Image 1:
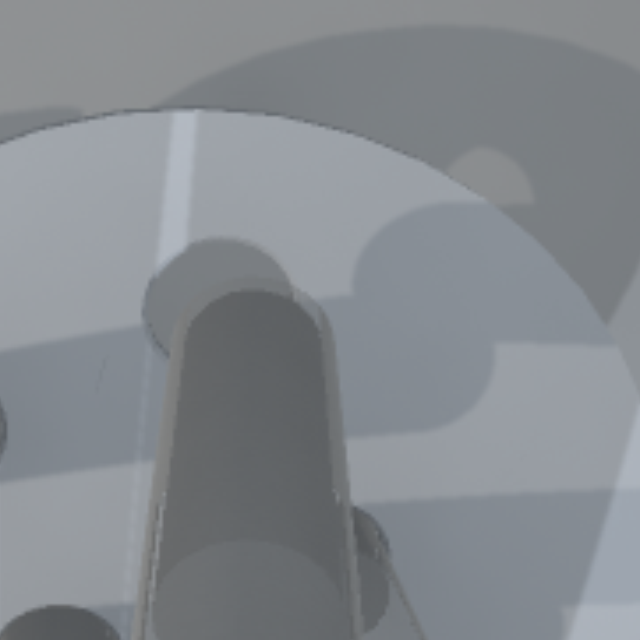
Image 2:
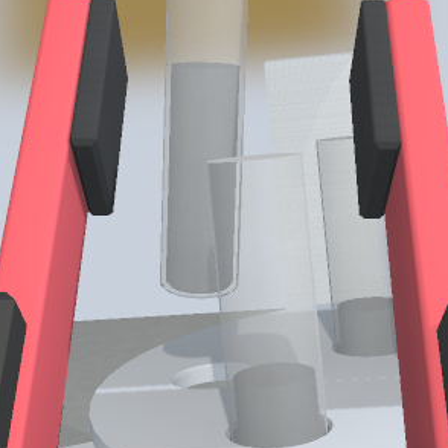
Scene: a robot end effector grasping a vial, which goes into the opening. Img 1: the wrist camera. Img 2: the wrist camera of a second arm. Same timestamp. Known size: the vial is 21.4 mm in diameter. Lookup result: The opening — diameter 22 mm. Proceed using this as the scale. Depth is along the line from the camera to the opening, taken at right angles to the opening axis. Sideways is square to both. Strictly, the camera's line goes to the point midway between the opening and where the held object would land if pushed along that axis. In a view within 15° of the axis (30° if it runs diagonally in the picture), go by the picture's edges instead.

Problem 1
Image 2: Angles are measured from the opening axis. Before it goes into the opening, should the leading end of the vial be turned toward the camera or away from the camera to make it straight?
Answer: toward
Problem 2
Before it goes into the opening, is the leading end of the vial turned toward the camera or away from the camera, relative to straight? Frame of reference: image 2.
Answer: away
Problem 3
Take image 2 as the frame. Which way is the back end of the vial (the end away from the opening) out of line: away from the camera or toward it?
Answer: Toward it
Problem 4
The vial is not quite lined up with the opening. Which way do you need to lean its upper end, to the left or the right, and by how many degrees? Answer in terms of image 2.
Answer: To the left, 7°
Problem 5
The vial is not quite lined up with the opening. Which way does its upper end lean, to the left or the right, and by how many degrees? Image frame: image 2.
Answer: To the right, 7°
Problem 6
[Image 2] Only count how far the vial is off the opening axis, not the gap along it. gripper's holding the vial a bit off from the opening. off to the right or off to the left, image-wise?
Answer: to the left
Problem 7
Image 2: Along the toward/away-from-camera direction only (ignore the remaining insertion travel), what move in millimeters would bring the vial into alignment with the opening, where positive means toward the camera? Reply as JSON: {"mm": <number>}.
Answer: {"mm": 1.5}
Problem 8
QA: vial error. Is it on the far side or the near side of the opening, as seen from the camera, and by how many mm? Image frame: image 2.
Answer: Far side, 1.5 mm
